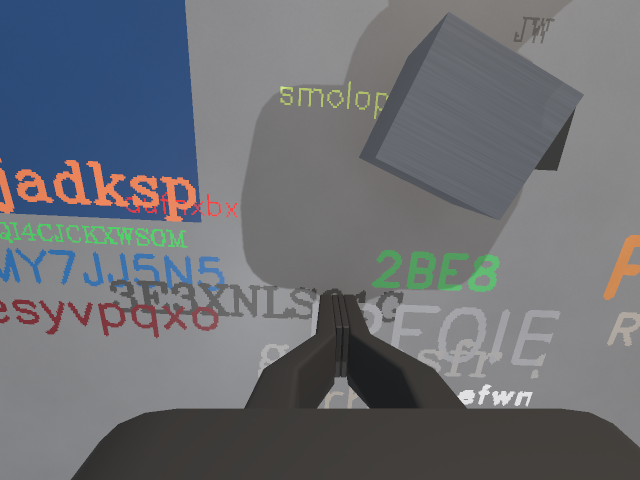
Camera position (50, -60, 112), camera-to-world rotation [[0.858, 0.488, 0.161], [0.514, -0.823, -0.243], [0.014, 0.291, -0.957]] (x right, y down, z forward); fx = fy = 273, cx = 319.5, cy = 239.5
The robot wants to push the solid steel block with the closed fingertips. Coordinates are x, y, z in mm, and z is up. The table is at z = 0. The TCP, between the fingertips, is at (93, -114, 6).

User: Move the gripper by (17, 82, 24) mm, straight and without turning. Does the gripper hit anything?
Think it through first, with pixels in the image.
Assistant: Path of the gripper's tip: (336, 317) to (535, 182)
Height above the table: 6 mm to 30 mm
After 58 mm, a finger hits the solid steel block at (493, 216).
Answer: Yes.

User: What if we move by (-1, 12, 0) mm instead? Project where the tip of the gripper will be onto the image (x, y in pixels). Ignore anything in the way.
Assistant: (348, 295)
